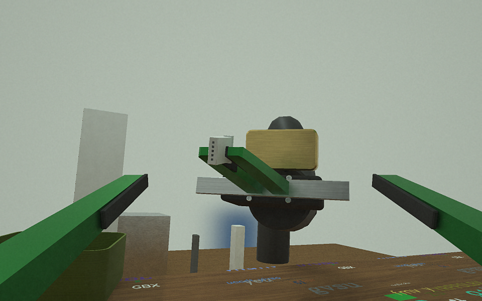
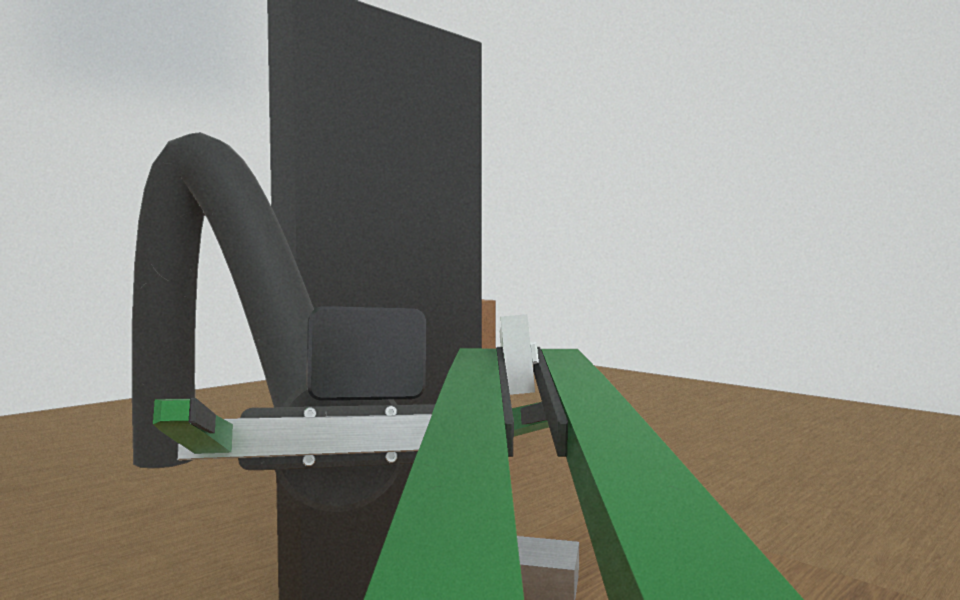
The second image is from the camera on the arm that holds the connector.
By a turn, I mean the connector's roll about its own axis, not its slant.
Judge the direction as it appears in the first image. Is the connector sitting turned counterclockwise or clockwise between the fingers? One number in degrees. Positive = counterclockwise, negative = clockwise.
-5
